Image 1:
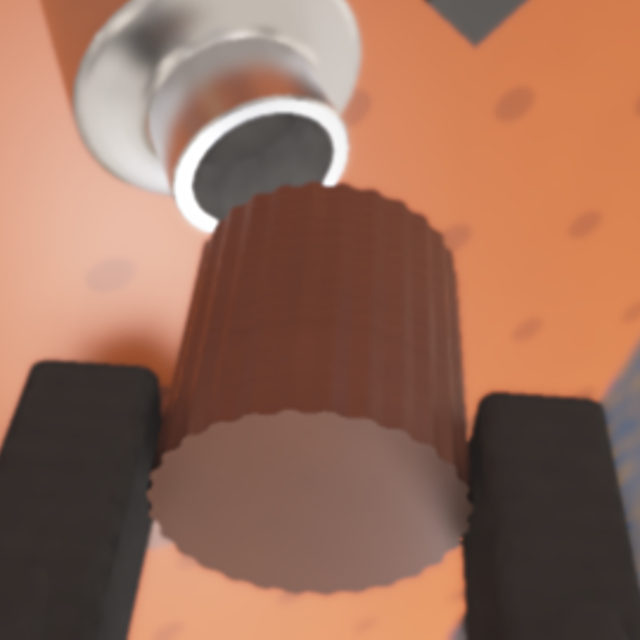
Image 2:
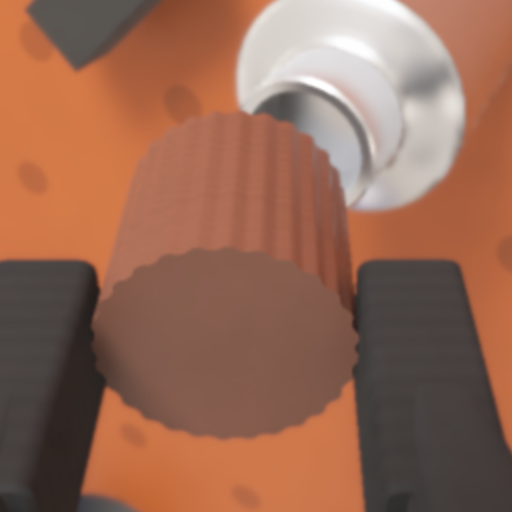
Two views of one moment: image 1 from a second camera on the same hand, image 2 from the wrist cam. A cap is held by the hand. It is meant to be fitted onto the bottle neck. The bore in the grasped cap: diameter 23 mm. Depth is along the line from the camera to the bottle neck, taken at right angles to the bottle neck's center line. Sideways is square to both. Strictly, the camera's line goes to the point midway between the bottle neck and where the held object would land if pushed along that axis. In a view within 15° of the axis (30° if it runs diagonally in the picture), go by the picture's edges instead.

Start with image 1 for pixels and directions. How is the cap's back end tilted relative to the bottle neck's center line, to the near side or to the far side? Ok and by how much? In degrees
12 deg to the near side
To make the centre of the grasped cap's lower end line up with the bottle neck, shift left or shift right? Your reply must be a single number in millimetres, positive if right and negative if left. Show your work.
Leading end at [328, 279], bottle neck at [264, 170]
Gap along the axis ≈ 17.3 mm
Pushed straight on, it lands at [274, 169]
Its miss has a component of 10.0 px right
Scale that way ≈ 8.64 px/mm
Offset = 10.0 / 8.64 = 1.2 mm
=> -1.2
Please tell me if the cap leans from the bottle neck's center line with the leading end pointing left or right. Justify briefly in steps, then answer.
Leading end at [328, 279]
20 mm back along its center line: [314, 448]
If it were straight, that would be at [407, 443]
The difference has a component of 85.8 px left
At about 11.39 px/mm, that's 85.8 / 11.39 = 7.5 mm
Its back end leans asin(7.5 / 20) = 22° that way, so its leading end points right
=> right
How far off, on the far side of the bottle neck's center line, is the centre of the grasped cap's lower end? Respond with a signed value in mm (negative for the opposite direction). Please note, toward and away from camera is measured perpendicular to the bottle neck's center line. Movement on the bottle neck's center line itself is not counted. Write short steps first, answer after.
Image 1: leading end at [328, 279], bottle neck at [264, 170]
Image 2: leading end at [237, 205], bottle neck at [302, 149]
Let g be the gap along the axis, d the offset away from image 1's camera, and s the offset to the right in image 1
s ≈ 1.2 mm
In image 1 it looks 13.1 mm out along the axis: 0.74 g + 0.68 d = 13.1
In image 2 it looks 10.6 mm out along the axis: 0.59 g - 0.46 d + 0.67 s = 10.6
Solving: g = 17.1 mm, d = 0.6 mm
=> +0.6
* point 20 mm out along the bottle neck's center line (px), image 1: [326, 301]
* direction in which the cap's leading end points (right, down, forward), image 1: [0.02, -0.57, 0.82]
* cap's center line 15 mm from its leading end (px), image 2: [231, 282]
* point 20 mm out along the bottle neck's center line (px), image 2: [236, 219]
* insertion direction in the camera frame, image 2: [0.42, -0.50, 0.76]
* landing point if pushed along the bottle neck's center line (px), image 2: [294, 146]
